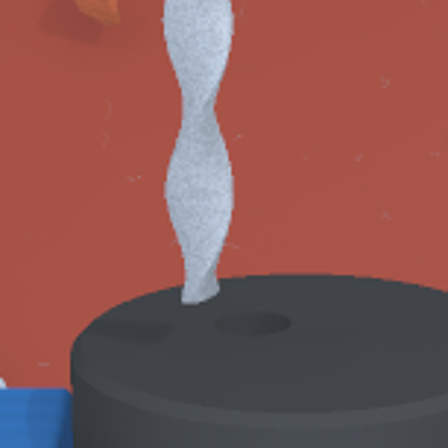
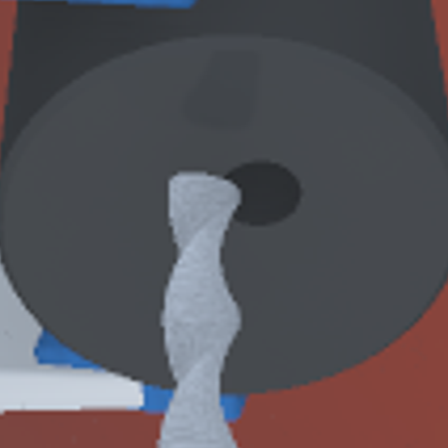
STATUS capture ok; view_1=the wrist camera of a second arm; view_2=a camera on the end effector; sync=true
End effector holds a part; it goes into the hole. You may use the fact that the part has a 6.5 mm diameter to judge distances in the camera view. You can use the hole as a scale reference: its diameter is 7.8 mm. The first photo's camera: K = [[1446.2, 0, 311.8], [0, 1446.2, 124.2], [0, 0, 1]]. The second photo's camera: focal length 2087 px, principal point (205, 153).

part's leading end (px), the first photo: (200, 293)
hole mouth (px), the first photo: (253, 323)
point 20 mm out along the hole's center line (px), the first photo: (251, 128)
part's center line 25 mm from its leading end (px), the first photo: (198, 37)
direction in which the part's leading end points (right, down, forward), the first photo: [-0.01, 0.98, 0.19]
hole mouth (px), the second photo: (259, 193)
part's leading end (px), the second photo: (204, 187)
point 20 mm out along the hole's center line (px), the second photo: (266, 339)
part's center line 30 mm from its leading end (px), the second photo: (200, 425)
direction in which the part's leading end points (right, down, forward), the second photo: [0.01, -0.62, 0.79]
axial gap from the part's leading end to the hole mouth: 5 mm
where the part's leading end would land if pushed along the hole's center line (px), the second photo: (204, 156)
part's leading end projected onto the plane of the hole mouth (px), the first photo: (201, 338)
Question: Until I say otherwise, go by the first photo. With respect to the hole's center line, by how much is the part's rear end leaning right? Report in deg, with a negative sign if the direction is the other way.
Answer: 0
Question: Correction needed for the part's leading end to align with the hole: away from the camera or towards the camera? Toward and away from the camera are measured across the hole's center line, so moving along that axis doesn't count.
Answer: away
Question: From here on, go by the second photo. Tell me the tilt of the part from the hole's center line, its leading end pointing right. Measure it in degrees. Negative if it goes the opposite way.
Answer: 1
